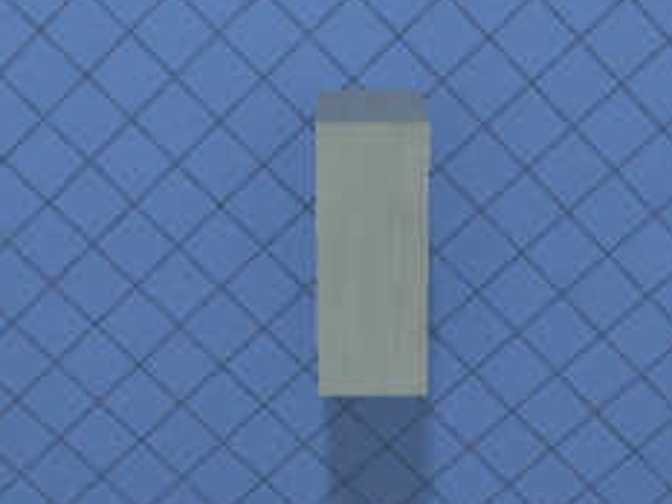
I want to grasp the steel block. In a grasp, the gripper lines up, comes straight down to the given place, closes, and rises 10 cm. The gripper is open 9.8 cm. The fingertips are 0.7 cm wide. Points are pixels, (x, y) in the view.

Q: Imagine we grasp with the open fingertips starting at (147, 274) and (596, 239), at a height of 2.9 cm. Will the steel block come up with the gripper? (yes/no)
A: yes
